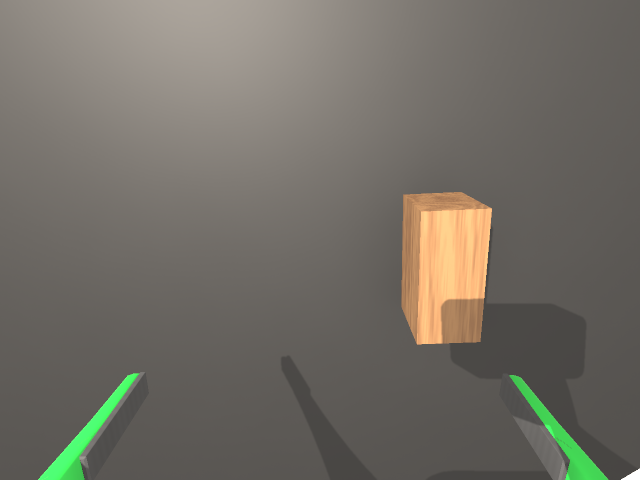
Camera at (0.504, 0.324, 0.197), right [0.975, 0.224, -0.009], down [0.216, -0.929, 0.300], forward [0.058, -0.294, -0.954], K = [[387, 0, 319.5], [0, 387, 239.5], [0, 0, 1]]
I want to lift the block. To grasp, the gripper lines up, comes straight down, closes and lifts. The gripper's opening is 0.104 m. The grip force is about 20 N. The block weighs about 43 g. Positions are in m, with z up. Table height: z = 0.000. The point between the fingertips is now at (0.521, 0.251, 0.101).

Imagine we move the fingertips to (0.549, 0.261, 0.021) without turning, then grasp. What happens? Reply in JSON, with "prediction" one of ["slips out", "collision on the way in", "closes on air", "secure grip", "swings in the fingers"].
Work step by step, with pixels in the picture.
Open fingertips: (278, 271) and (490, 271)
Their height above the table: 0.021 m
Way in: clear.
The fingers overlap it by 0.018 m from their tips.
Width at the pads: 0.029 m
Once gripped, the pads press on it head-on.
Weight: about 43 g
Center of mass: (439, 264), 0.003 m horizontally from the middle of where it's gripped
The pads can hold that.
Answer: {"prediction": "secure grip"}

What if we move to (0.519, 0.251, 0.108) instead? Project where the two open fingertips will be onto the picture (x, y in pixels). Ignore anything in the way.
(129, 397) and (505, 399)

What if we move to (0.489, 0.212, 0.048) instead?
(119, 364) and (349, 365)

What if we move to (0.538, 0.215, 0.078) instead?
(208, 430) and (481, 431)

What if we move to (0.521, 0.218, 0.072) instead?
(171, 403) and (436, 405)
